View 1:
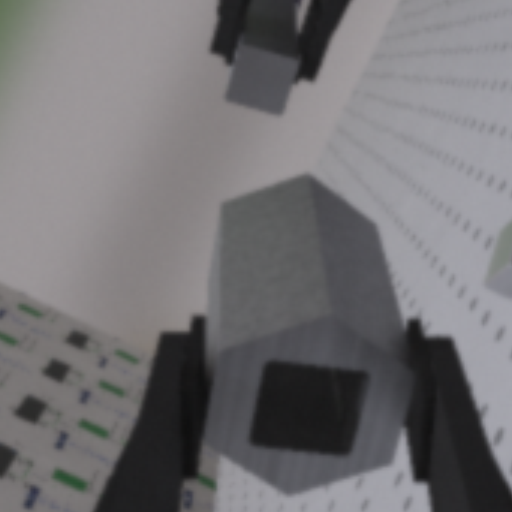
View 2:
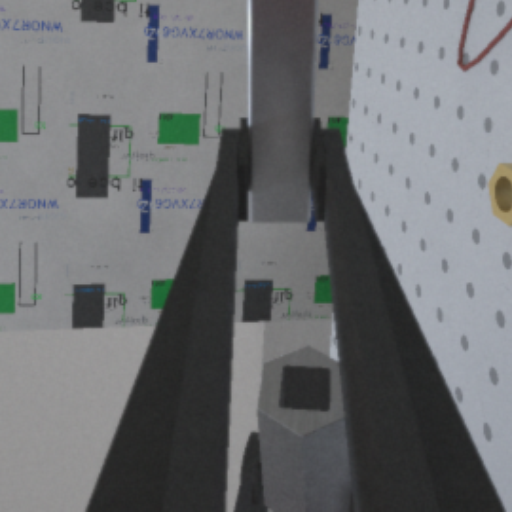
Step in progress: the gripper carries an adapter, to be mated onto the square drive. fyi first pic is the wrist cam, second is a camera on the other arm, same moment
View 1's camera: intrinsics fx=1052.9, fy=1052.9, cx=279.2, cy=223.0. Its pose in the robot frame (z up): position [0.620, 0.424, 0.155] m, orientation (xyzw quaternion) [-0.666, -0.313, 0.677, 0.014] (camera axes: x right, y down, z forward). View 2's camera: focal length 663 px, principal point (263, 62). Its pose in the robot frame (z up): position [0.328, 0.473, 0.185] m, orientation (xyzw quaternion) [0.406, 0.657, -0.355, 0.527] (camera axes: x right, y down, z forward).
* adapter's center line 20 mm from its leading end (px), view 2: (307, 438)
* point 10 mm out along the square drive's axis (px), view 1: (260, 97)
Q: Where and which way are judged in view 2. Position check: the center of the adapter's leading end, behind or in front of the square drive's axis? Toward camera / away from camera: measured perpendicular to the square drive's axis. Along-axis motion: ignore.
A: behind
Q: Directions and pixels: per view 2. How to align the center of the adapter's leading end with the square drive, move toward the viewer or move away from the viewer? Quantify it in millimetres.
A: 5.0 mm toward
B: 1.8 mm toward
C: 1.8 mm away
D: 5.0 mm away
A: A
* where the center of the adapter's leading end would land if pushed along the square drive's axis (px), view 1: (290, 110)
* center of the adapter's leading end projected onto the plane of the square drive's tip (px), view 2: (313, 191)
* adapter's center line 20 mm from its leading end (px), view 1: (299, 322)
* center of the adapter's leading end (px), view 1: (291, 252)
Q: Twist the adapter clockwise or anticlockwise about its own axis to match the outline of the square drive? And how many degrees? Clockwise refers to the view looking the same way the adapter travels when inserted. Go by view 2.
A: clockwise, 6.6°
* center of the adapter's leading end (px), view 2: (305, 387)
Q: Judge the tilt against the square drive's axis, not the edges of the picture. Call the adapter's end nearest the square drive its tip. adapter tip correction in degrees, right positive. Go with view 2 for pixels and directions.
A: 3.0
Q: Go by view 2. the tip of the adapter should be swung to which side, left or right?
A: right
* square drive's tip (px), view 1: (261, 80)
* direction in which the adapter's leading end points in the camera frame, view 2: [-0.05, -0.91, -0.42]
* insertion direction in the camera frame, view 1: [0.01, -0.45, 0.89]
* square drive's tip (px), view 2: (279, 203)
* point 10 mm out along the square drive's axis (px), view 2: (278, 240)
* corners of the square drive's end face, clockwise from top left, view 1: (240, 43), (300, 60), (282, 117), (223, 100)
